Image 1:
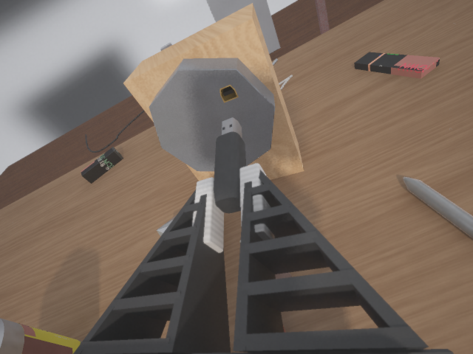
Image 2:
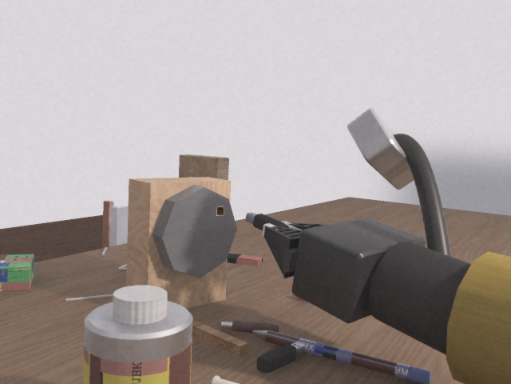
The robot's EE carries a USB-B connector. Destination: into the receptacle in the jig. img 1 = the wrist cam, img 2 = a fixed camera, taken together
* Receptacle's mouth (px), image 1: (228, 93)
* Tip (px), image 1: (230, 124)
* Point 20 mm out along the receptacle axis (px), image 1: (225, 111)
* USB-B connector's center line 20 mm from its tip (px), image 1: (230, 155)
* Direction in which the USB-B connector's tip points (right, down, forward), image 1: [0.00, -0.79, 0.61]
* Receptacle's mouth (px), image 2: (220, 211)
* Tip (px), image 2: (248, 216)
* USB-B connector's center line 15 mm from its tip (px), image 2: (260, 221)
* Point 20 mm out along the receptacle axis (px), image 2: (234, 214)
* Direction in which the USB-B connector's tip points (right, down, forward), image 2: [-0.67, -0.25, 0.70]
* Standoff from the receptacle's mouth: 35.4 mm
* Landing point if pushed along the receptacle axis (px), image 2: (223, 210)
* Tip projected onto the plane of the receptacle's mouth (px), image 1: (234, 90)

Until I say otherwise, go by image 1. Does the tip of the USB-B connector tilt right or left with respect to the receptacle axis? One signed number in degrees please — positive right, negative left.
-4.3

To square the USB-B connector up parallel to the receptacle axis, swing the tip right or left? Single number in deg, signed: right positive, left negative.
4.3

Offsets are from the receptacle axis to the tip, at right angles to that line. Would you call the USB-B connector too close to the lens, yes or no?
Yes

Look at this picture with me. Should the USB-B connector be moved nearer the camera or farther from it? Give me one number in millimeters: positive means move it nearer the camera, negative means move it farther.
-2.5 mm

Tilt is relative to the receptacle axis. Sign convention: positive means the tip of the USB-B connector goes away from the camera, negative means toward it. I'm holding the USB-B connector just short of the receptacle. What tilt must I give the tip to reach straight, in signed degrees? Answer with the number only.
6.4

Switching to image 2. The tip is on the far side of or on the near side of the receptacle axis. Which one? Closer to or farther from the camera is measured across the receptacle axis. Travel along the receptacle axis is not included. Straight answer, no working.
Far side

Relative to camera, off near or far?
Far

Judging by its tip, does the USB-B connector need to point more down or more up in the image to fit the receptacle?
down

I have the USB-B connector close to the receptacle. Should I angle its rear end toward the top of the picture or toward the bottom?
Top
